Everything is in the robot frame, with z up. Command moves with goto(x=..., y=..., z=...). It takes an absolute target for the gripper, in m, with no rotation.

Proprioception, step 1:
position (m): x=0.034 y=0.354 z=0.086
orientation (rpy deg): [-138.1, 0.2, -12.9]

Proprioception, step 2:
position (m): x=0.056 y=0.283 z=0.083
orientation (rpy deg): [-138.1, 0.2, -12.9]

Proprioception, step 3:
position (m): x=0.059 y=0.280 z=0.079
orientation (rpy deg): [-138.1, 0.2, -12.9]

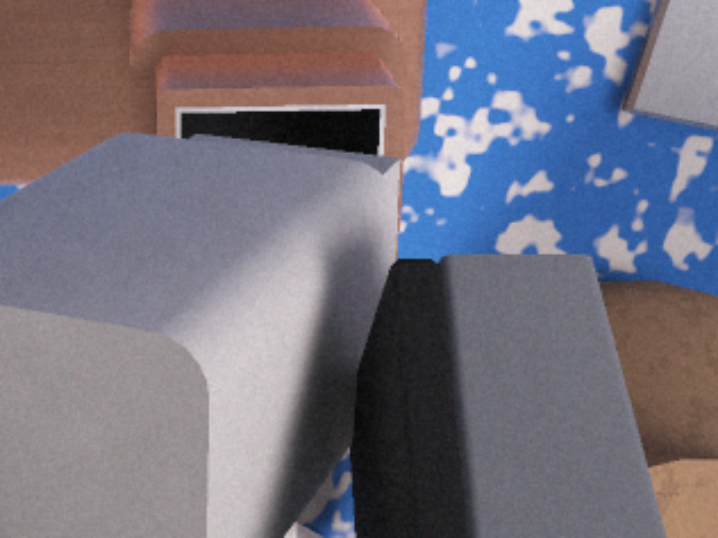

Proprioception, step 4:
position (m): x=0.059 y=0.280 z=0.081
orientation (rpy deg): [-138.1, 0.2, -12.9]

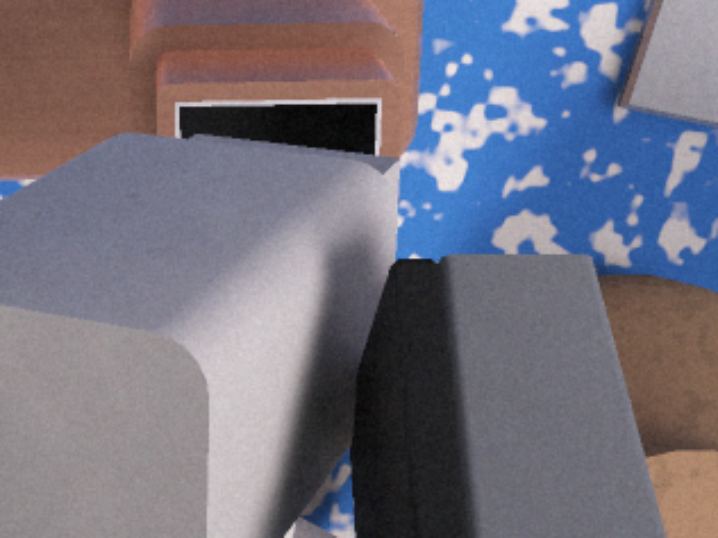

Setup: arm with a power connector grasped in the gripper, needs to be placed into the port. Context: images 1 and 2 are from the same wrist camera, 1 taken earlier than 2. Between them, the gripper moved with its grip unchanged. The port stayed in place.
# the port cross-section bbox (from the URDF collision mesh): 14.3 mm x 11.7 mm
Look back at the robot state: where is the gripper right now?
x=0.059 y=0.280 z=0.081
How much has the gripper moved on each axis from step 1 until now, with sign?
x=0.025 y=-0.074 z=-0.005
